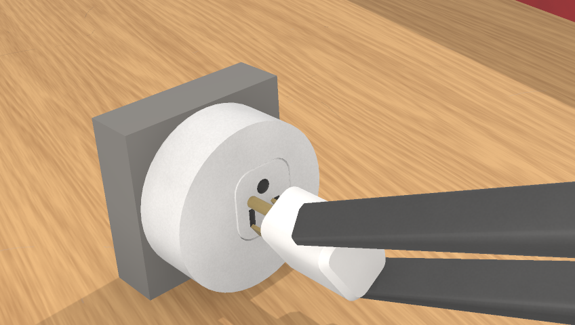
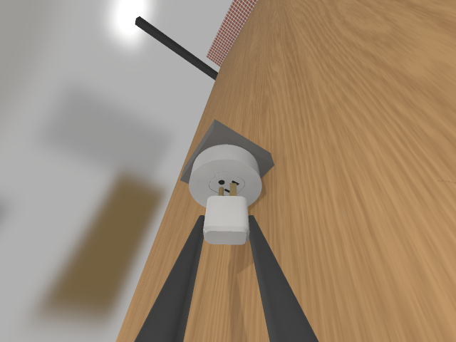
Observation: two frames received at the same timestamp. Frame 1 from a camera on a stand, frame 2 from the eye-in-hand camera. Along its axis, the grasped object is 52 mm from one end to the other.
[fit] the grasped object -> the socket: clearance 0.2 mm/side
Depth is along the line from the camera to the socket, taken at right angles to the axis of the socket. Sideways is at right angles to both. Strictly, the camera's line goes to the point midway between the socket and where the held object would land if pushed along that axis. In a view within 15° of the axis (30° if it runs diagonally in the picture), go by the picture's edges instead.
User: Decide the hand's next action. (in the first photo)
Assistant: Turn the grasped object 33.0° clockwise, as seen from its back end. Move the grasped object 4.3 mm toward the top of the picture. Then push it straight in.
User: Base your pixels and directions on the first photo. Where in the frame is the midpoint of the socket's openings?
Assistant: (264, 199)
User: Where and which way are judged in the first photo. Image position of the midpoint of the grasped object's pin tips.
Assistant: (258, 209)
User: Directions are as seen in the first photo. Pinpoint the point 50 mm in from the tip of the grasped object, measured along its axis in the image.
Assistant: (353, 259)
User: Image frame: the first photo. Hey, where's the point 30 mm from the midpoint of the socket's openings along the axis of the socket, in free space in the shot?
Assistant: (319, 228)
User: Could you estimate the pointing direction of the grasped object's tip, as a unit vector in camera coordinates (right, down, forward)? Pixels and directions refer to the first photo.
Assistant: [-0.67, -0.30, 0.68]
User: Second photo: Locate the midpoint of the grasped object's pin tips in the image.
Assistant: (227, 188)
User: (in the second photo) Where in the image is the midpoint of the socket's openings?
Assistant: (226, 184)
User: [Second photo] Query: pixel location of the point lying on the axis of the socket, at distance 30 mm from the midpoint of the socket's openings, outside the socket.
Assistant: (226, 210)
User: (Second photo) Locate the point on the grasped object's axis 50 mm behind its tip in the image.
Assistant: (226, 235)
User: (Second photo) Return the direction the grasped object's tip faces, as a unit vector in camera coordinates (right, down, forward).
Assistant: [0.03, -0.63, 0.77]
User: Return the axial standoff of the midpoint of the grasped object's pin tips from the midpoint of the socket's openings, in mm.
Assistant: 0.3 mm
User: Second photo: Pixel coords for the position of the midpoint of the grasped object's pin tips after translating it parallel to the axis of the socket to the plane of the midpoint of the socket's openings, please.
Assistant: (227, 188)
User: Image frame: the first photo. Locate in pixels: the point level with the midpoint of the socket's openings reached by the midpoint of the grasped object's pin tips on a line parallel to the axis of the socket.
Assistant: (258, 209)
